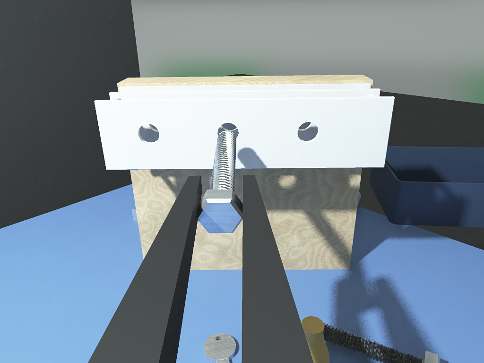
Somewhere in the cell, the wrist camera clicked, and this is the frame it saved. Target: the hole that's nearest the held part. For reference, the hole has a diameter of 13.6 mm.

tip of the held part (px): [226, 139]
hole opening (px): [228, 133]
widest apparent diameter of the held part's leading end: 19 px
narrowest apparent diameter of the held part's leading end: 17 px
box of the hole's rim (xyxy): [217, 122, 238, 143]
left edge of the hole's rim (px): [217, 131]
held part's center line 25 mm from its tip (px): [225, 158]
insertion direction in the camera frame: [0.02, -0.41, 0.91]
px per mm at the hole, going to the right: 1.6
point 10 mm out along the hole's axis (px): [227, 137]
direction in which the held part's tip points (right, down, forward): [0.00, -0.53, 0.85]
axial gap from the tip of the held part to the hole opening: 1.21 cm
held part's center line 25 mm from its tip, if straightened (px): [224, 152]
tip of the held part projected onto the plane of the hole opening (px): [227, 133]
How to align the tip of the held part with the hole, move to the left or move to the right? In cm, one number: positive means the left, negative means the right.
-0.01
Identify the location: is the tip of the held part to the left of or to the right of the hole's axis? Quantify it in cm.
0.01 cm left
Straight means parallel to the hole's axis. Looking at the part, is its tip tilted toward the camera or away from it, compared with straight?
toward
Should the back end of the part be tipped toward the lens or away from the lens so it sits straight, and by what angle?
Toward the lens, 8°
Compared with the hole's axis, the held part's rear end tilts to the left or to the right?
right
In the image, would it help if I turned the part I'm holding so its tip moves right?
Yes
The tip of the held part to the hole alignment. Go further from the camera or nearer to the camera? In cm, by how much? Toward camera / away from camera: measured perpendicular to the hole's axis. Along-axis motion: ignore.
0.01 cm nearer
